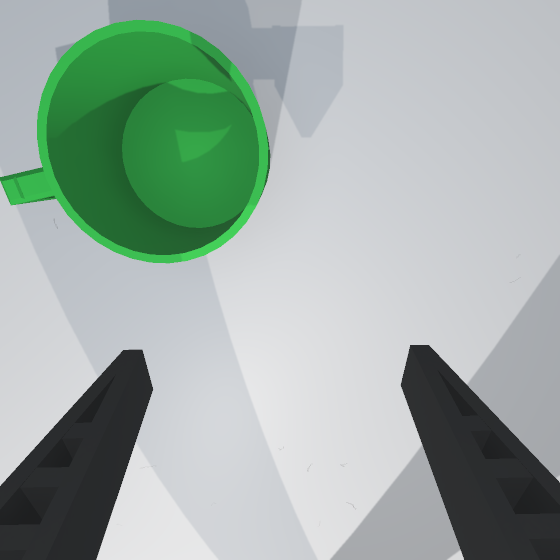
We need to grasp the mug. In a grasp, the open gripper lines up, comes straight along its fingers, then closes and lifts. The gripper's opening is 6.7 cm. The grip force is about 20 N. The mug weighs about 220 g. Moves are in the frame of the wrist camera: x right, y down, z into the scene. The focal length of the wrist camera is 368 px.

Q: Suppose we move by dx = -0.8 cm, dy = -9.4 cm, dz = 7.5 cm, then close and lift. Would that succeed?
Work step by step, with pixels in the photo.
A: Open fingertips: (187, 127) and (332, 125)
Their height above the table: 4.3 cm
Way in: clear.
The fingers overlap it by 3.7 cm from their tips.
Width at the pads: 0.7 cm
Once gripped, the pads press on it about 10° from head-on.
Weight: about 220 g
Center of mass: (171, 158)
The pads can hold that.
Answer: Yes.

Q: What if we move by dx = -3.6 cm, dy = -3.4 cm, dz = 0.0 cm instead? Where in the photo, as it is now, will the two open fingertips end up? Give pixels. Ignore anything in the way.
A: (8, 237) and (266, 234)
